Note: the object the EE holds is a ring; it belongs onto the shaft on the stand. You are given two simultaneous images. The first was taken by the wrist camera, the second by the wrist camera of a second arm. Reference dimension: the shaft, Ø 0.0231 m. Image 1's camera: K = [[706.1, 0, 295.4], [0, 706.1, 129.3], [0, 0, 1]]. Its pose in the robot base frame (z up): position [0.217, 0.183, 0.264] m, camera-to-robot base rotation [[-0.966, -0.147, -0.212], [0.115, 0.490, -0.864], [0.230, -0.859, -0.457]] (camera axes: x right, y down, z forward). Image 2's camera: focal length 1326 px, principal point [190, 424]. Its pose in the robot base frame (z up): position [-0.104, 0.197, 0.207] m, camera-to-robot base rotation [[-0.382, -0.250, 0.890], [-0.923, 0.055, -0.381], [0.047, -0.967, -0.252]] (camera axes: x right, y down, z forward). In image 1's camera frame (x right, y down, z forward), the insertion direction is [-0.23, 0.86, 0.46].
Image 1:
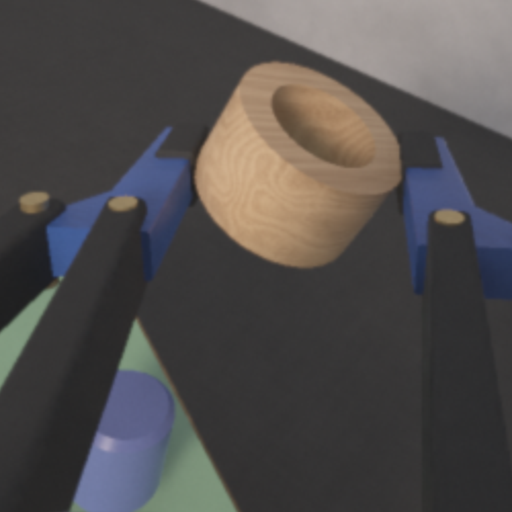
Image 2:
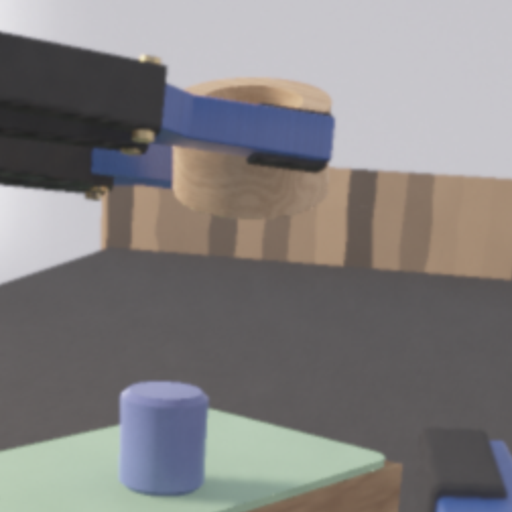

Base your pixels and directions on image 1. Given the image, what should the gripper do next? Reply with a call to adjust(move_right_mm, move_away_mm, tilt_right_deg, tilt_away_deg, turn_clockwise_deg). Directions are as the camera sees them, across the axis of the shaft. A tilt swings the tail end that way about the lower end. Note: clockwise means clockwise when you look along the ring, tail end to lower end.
adjust(-21.9, -13.8, -15, 8, 0)
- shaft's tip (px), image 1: [126, 403]
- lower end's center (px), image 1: [274, 197]
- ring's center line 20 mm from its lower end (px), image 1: [319, 131]
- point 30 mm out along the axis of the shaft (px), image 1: [143, 305]
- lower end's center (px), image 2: [251, 190]
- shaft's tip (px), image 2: [165, 390]
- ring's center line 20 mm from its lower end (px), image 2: [251, 108]
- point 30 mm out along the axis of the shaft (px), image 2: [170, 276]
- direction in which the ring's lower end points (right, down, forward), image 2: [0.02, 0.86, 0.51]
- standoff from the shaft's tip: 54.3 mm
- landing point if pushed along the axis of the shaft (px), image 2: [238, 409]
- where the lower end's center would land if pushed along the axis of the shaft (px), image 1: [227, 375]

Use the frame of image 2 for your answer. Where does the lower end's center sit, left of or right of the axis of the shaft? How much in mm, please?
right, 19.0 mm

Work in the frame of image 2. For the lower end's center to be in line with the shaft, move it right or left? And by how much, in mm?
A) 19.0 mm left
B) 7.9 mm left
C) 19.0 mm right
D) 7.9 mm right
A
